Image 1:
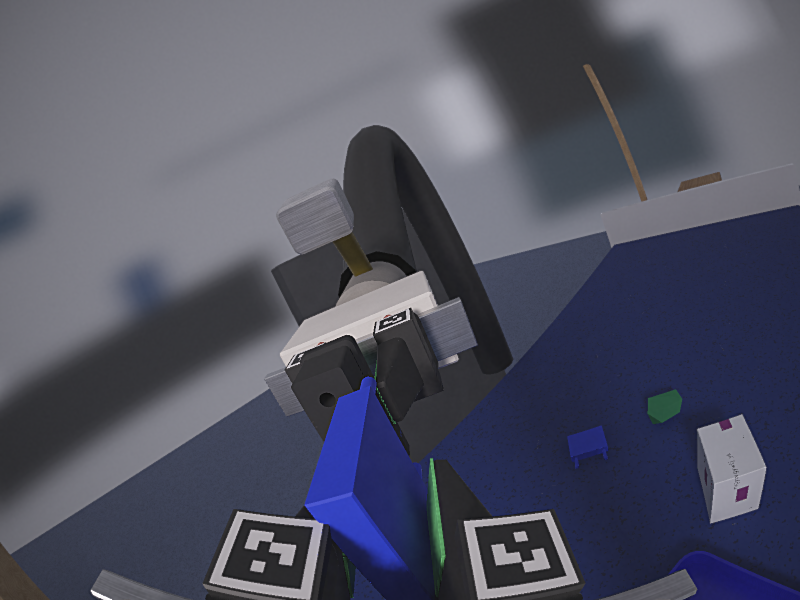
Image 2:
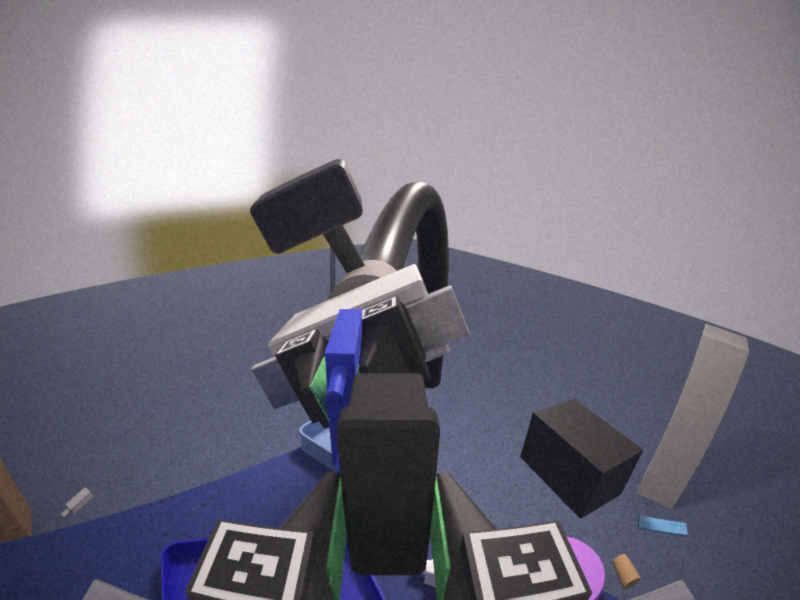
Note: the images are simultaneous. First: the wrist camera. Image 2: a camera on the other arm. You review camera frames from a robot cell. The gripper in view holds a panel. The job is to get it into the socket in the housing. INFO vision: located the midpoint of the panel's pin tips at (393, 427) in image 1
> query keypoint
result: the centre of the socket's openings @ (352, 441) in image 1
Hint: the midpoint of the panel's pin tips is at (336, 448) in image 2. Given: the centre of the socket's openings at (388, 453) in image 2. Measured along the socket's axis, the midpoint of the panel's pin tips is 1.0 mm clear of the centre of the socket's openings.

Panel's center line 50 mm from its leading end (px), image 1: (389, 558)
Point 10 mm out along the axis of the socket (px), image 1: (348, 461)
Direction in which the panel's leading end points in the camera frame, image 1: [0.00, -0.22, 0.98]
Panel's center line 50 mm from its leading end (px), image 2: (350, 365)
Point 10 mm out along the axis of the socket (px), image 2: (388, 432)
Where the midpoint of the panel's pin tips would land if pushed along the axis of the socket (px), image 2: (336, 450)
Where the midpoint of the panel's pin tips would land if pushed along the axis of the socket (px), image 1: (393, 425)
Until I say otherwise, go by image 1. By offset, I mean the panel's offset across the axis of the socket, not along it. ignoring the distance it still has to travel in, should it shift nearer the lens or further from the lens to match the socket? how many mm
further from the lens, 7.7 mm
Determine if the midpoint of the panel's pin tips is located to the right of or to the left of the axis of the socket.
Right
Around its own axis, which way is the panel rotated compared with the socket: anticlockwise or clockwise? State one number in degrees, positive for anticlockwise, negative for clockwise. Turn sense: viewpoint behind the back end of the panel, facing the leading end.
1
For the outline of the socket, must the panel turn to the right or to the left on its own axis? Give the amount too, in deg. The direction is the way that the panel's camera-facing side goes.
Right, 1°
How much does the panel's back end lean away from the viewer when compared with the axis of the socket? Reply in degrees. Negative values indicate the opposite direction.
-3
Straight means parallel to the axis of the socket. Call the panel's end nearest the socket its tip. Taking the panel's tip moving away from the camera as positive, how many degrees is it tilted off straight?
3°
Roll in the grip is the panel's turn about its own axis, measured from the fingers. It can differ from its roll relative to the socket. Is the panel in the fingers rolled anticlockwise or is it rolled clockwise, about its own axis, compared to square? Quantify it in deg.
Anticlockwise, 25°
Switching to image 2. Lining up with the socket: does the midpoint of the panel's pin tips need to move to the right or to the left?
Right
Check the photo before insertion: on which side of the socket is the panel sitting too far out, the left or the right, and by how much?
The left, 14.3 mm
